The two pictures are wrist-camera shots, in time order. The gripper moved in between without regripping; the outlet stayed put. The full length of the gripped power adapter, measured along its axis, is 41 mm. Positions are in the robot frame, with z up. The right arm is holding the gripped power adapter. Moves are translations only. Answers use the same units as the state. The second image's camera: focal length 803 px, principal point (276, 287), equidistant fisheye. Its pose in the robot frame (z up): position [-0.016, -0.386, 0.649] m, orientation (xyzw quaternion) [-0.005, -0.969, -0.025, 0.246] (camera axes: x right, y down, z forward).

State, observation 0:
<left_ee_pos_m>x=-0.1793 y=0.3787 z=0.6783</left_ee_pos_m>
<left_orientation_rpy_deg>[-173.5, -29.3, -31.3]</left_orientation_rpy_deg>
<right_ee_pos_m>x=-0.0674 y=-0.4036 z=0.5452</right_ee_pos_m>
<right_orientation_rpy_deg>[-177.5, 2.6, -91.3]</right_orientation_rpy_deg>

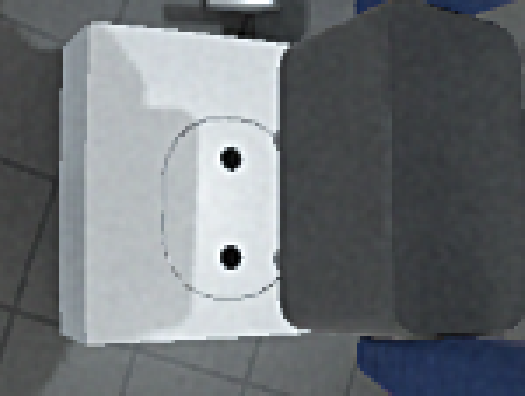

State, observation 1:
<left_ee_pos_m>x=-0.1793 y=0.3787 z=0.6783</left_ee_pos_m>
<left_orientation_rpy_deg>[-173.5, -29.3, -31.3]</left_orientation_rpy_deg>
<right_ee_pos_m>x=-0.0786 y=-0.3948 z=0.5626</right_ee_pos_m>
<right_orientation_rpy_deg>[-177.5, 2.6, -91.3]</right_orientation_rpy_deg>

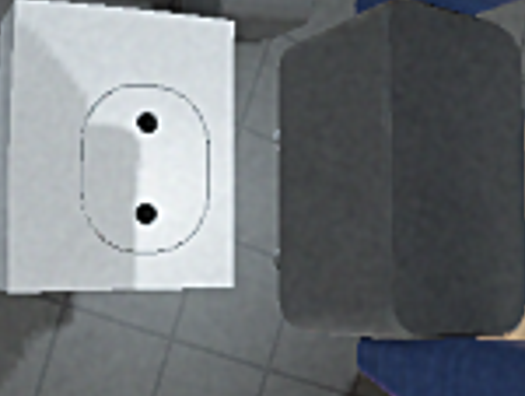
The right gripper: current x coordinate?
-0.0786
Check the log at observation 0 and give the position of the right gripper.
x=-0.0674 y=-0.4036 z=0.5452
